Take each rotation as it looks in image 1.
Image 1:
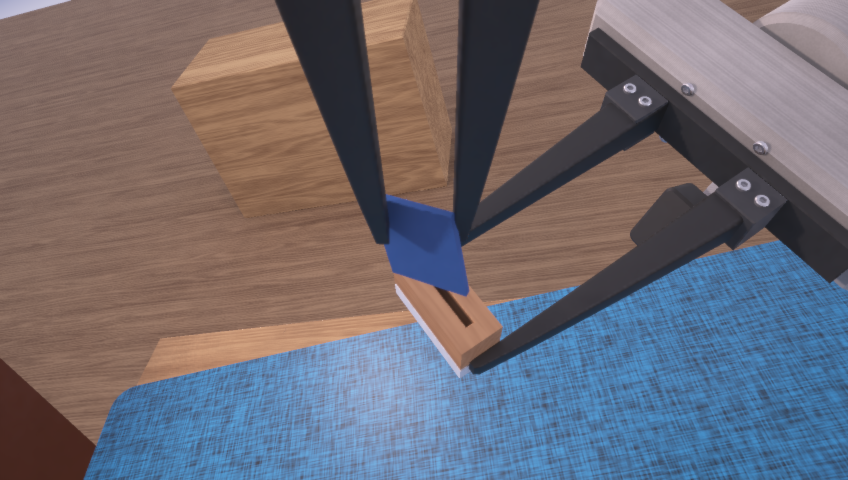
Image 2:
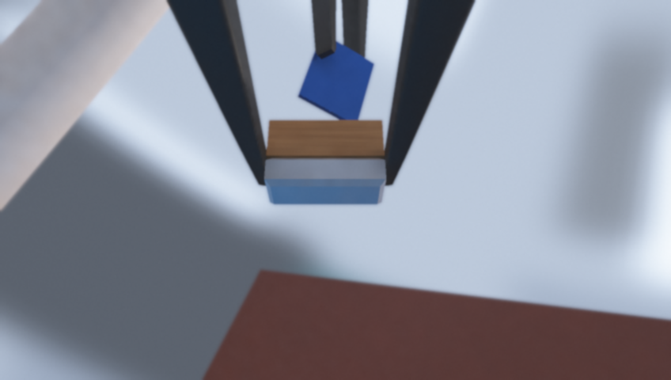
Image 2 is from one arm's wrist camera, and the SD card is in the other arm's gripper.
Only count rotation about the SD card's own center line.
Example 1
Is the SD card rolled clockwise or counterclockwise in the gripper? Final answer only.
clockwise

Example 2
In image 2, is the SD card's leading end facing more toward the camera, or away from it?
toward
